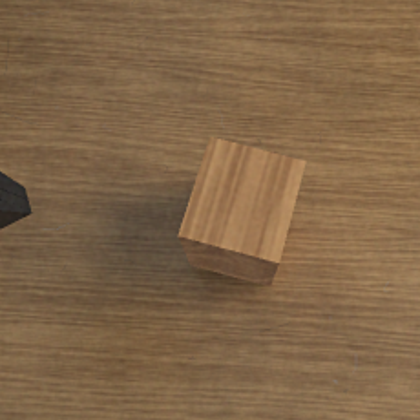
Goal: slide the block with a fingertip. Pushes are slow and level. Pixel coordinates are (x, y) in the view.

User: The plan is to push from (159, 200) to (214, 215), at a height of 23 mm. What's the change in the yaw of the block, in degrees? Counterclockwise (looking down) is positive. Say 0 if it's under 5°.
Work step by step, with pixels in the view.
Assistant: In the view, it goes mostly right.
The center of mass is at (242, 218). Projected to the push's height, it's at (242, 223).
The push's line passes through the center of mass.
Pushing right, through the center of mass, slides it with almost no turn.
Answer: 0
